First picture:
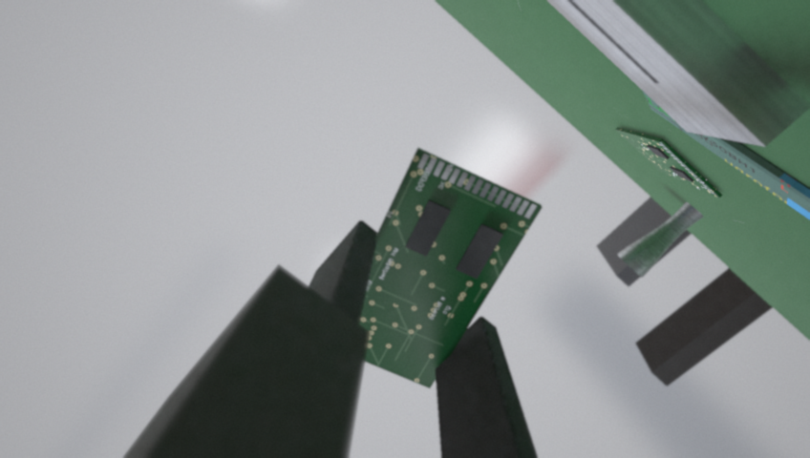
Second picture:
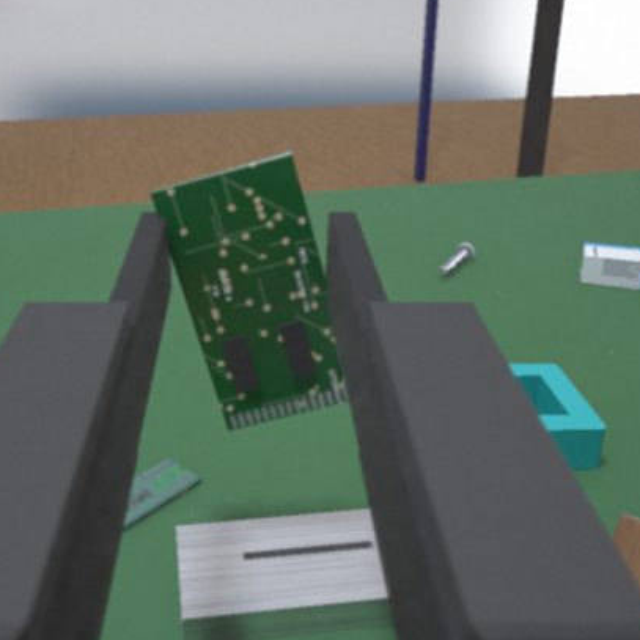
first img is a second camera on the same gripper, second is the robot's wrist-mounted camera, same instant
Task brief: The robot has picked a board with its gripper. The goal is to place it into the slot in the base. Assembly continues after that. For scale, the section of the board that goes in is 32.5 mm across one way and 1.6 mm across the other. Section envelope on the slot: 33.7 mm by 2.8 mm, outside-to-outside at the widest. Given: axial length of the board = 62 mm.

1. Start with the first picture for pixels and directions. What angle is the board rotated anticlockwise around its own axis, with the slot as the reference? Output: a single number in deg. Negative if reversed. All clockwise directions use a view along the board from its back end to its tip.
-7.4
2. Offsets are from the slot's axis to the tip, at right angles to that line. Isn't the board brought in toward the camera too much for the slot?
No
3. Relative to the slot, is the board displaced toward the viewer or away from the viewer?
Away from the viewer
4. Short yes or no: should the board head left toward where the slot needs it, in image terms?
Yes
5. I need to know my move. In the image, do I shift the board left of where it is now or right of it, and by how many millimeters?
Left of it, 3.6 mm
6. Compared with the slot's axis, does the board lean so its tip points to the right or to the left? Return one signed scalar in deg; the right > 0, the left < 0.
-14.4
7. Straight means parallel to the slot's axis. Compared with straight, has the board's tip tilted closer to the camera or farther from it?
Closer to the camera.
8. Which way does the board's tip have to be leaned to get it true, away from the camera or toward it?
Away
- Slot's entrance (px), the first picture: (597, 26)
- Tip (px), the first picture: (480, 177)
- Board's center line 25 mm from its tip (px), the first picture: (434, 262)
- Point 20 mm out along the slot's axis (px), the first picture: (526, 104)
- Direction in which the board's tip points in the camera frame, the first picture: [0.41, -0.83, -0.39]
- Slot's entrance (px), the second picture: (308, 550)
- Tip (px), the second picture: (292, 413)
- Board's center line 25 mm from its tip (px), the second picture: (265, 321)
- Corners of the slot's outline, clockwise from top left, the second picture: (242, 552), (371, 540), (374, 547), (244, 560)
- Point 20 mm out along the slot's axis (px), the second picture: (310, 484)
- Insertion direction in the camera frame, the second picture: [0.01, 0.94, 0.35]
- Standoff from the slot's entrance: 38.3 mm
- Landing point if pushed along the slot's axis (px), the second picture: (290, 542)
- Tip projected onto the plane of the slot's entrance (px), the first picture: (607, 41)
